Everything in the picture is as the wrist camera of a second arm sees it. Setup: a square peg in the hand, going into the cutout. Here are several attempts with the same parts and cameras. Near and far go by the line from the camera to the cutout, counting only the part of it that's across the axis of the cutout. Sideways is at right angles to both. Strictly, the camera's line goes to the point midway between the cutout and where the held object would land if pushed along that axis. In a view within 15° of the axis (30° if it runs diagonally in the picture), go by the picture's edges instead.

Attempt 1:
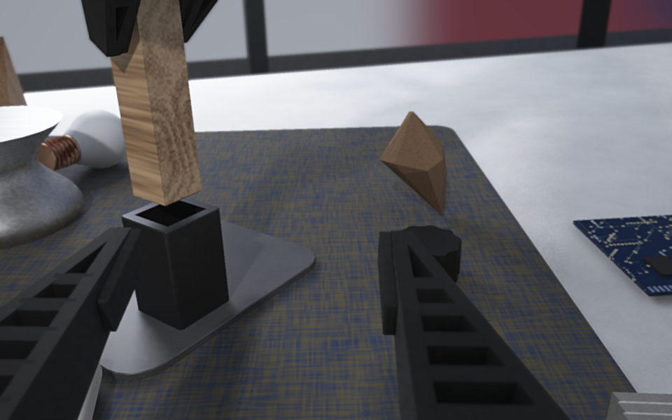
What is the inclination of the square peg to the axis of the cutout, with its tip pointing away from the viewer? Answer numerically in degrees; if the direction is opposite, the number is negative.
0
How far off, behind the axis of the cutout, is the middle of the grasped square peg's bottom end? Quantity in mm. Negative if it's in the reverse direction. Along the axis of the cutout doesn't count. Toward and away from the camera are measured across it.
0.0
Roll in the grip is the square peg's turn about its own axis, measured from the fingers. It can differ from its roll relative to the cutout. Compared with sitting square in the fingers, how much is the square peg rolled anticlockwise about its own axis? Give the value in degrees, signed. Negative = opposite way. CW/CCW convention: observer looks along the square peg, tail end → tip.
0
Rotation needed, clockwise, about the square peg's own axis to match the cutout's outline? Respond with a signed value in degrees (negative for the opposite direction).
0
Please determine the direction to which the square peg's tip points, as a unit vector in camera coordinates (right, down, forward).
[0.02, 0.91, 0.41]
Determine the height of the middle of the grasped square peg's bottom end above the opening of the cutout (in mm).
6.3

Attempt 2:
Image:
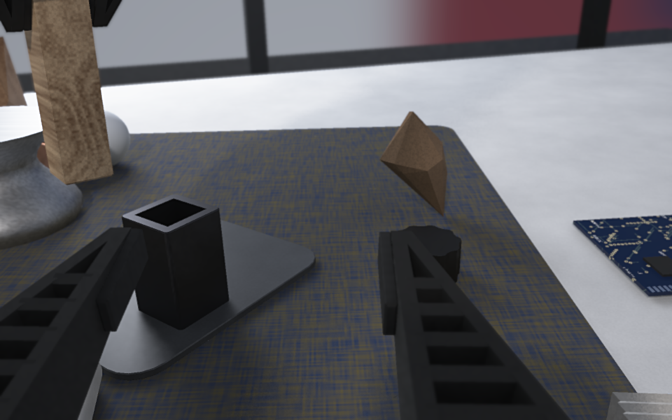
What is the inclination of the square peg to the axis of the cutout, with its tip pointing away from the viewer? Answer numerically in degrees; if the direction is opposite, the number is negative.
-2
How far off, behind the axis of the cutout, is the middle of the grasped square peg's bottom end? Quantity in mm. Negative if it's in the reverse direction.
14.9
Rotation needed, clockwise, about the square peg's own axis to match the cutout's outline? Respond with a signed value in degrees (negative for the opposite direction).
-14
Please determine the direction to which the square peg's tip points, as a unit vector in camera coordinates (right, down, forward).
[0.00, 0.93, 0.37]
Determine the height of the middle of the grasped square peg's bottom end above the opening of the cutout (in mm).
11.8

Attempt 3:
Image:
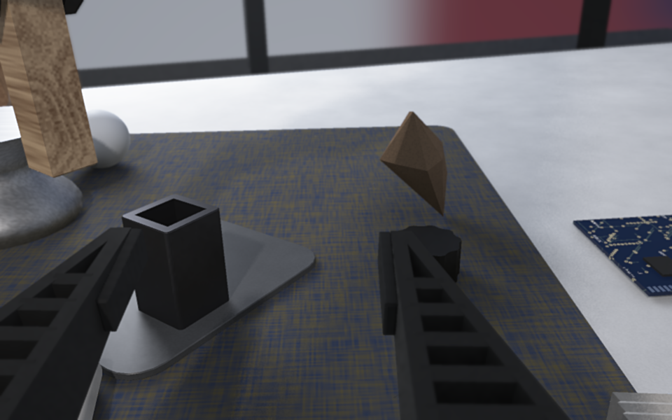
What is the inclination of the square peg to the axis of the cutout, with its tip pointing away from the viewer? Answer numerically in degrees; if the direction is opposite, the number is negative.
0
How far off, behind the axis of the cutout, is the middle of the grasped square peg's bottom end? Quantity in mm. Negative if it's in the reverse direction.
14.6
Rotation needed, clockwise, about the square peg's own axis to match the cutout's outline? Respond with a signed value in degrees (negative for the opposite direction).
-4
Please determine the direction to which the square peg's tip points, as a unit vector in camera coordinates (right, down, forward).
[0.04, 0.91, 0.42]
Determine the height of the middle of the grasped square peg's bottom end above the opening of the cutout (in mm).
15.7

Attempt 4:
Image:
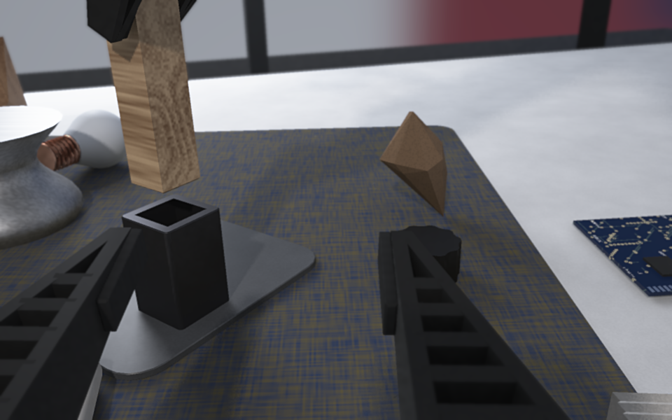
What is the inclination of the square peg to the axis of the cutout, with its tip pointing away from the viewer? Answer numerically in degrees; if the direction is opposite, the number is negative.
0
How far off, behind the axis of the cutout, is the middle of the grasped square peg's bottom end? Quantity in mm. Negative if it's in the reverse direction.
0.0
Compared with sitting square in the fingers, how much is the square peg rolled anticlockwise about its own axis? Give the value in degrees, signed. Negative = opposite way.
-16
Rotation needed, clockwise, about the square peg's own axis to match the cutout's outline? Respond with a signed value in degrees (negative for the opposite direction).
0
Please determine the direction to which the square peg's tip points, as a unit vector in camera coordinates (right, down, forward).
[0.03, 0.91, 0.41]
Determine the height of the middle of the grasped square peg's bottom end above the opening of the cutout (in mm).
10.7

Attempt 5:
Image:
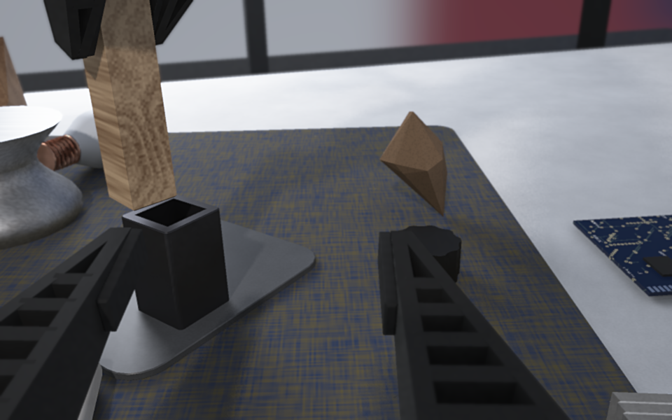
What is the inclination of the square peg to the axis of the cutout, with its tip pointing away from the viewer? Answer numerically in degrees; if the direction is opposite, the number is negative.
1
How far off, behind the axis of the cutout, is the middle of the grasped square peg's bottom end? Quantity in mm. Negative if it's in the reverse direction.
-0.7
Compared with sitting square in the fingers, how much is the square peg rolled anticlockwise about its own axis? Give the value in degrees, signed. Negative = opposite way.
-9
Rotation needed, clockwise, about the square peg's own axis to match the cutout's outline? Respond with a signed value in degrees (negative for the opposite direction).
-9
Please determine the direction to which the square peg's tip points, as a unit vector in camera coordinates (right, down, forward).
[0.02, 0.90, 0.43]
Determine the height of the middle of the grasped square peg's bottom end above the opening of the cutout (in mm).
6.5

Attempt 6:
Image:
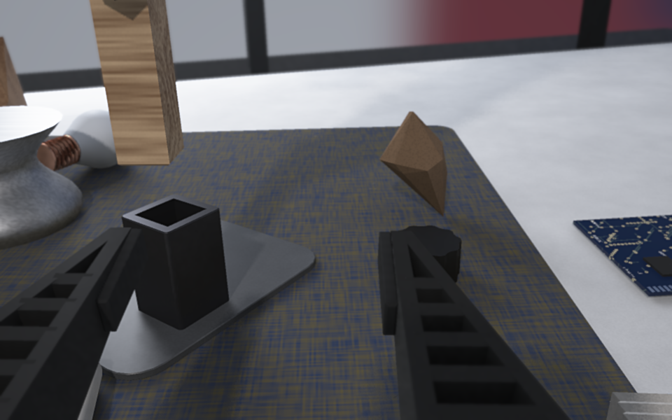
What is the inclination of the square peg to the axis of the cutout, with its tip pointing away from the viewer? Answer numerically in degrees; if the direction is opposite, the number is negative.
0
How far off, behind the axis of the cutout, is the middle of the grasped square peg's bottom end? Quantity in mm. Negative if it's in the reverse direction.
-8.3
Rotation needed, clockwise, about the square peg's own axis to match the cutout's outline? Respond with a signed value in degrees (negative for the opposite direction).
33
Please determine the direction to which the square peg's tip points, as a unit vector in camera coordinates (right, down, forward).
[0.02, 0.91, 0.41]
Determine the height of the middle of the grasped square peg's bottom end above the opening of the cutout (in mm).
22.0

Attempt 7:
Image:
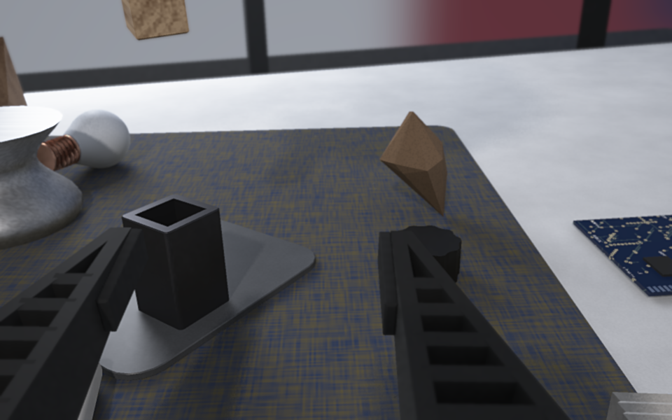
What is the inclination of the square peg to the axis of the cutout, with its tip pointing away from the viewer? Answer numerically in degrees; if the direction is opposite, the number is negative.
7
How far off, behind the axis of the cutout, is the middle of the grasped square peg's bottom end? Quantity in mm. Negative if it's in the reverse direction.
3.5
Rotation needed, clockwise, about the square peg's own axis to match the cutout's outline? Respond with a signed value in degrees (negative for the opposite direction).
-28
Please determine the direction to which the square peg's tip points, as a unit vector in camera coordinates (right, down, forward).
[0.03, 0.85, 0.52]
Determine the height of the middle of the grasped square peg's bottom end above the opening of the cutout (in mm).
57.4

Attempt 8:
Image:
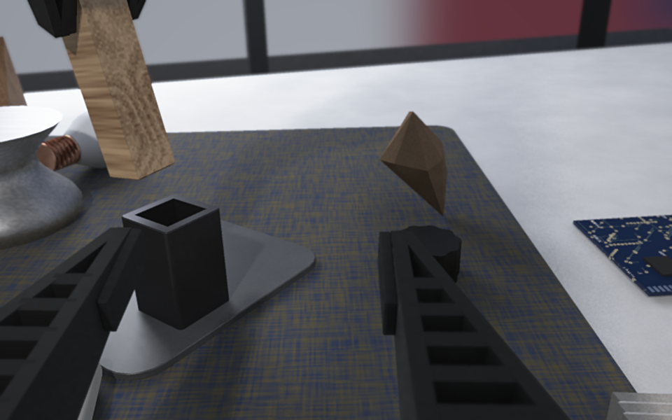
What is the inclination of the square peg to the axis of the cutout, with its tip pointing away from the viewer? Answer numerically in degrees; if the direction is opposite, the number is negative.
-4
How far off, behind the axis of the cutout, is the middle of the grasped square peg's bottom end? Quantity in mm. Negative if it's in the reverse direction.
8.8
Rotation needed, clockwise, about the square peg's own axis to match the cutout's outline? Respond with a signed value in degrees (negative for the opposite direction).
0
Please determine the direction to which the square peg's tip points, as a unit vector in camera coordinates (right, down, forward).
[0.18, 0.91, 0.39]
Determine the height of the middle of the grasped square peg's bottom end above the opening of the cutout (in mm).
12.3
